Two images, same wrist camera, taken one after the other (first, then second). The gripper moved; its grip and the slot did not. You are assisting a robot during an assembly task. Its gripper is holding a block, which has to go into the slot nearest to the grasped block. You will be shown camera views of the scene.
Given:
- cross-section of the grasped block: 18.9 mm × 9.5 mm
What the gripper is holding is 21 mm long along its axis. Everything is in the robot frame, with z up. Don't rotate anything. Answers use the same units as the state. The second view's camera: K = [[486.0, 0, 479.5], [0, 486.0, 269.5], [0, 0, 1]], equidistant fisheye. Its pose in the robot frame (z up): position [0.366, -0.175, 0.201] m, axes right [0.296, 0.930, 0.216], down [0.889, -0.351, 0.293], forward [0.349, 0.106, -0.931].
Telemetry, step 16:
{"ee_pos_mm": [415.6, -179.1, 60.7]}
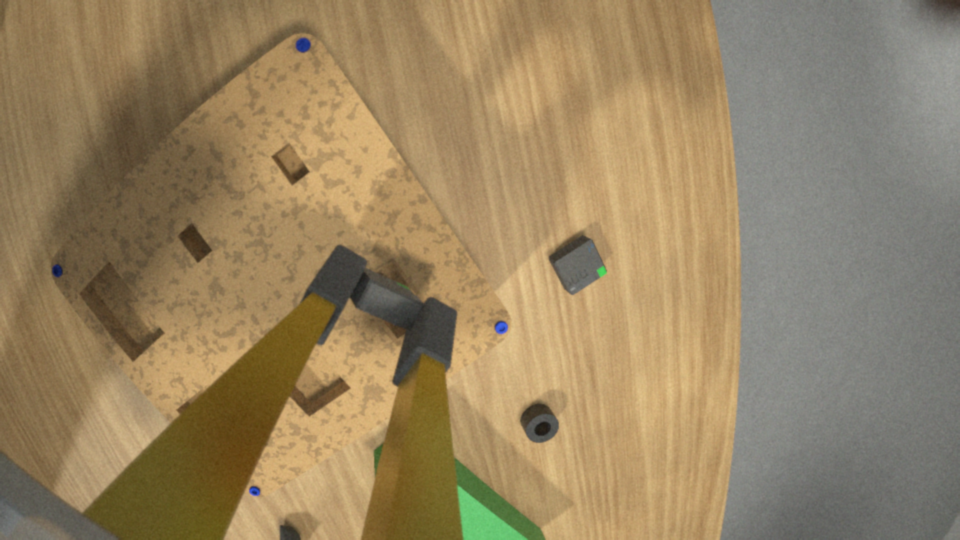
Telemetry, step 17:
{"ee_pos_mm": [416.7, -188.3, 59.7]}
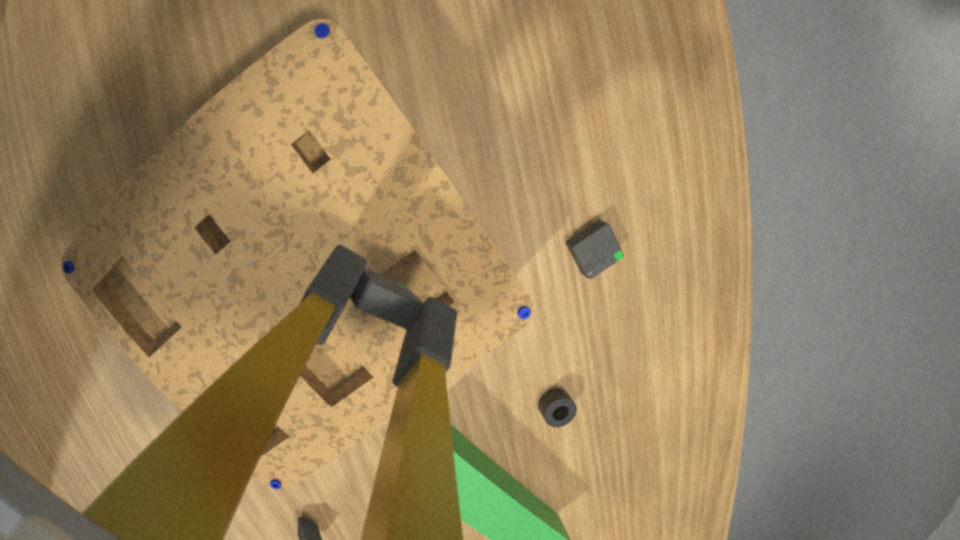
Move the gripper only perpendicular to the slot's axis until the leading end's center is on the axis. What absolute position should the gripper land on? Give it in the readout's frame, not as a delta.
[426.0, -175.9, 59.7]
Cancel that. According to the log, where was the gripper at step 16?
[415.6, -179.1, 60.7]
